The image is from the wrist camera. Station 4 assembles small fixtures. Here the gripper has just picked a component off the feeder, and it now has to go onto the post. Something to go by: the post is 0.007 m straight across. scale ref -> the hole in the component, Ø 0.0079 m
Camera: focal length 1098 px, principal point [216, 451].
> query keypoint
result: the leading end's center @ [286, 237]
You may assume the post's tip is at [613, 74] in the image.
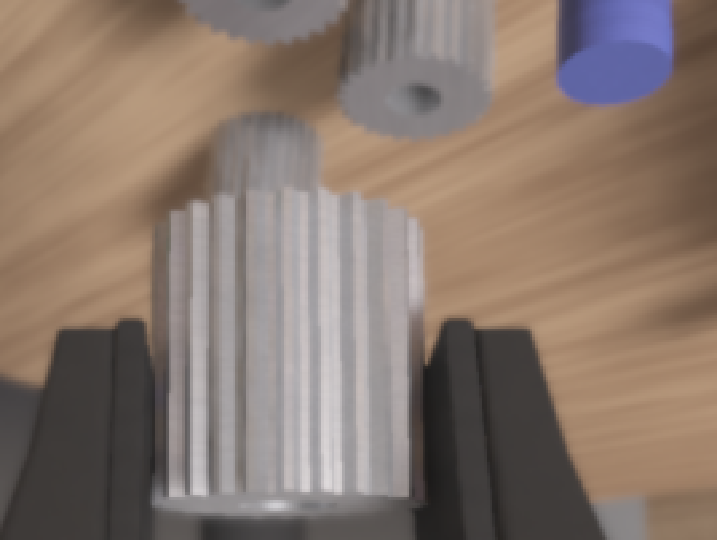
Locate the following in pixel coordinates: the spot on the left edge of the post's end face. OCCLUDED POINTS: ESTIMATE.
[557, 75]
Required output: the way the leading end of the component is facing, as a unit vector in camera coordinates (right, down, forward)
[0.00, -0.99, 0.14]
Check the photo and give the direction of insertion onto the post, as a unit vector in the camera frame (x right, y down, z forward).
[0.08, -0.96, 0.26]
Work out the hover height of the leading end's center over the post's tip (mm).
3 mm
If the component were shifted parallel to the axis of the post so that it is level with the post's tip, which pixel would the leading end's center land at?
[288, 205]
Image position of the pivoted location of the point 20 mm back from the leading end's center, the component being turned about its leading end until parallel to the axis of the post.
[269, 469]
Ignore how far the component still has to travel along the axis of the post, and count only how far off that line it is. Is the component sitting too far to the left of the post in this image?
Yes
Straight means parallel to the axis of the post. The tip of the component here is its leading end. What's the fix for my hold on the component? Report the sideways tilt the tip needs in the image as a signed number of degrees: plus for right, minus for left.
3°
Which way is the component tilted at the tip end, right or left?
Left
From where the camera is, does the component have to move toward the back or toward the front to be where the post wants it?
front
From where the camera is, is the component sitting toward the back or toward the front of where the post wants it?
back
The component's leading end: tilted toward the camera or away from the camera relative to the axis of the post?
toward
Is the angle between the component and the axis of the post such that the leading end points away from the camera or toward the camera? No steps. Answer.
toward
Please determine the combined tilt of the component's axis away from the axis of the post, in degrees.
8°
